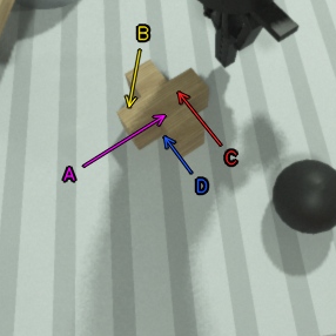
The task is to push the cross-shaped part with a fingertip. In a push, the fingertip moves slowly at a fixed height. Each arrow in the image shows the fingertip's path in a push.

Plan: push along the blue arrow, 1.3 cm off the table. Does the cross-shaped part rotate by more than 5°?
Yes.
